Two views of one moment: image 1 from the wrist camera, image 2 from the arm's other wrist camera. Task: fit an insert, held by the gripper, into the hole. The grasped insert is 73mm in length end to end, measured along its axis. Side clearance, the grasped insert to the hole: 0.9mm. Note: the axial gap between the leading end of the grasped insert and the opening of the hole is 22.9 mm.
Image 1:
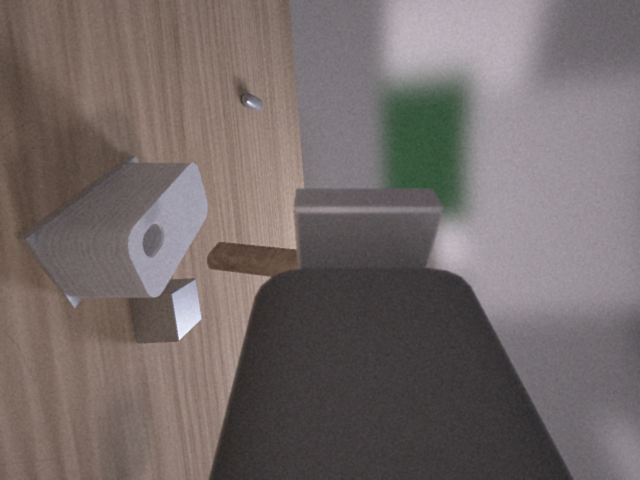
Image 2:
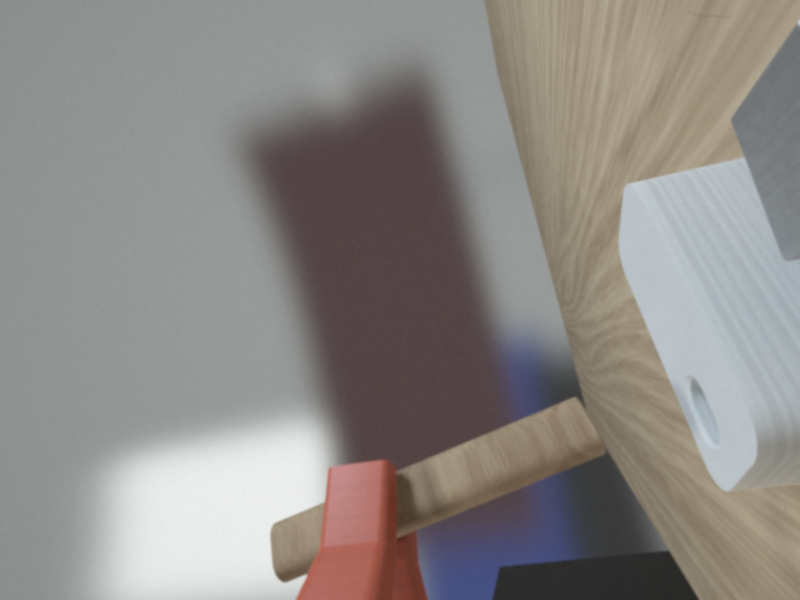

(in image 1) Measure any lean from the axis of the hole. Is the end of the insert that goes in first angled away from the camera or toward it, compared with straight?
away
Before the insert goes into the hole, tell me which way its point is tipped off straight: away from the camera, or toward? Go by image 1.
Away
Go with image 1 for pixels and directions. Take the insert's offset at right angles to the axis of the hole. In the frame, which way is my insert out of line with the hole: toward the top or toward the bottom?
bottom
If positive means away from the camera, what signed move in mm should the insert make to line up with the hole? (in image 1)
-2.3 mm
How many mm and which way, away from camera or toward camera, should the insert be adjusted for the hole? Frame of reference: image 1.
2.3 mm toward the camera.
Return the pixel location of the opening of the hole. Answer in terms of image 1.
[154, 239]
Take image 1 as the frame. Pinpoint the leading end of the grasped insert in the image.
[215, 255]
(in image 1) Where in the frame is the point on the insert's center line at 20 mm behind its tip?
[262, 260]
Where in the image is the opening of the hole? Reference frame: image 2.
[701, 411]
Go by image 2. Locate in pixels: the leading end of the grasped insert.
[591, 423]
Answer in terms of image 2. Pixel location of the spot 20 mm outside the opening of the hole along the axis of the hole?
[601, 424]
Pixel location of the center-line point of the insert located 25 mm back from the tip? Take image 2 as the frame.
[479, 469]
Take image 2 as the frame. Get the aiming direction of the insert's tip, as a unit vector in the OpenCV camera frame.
[0.90, -0.41, -0.10]
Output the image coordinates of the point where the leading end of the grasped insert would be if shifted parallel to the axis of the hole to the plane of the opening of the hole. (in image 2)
[711, 407]
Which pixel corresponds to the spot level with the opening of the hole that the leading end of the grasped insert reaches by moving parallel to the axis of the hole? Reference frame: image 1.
[157, 255]
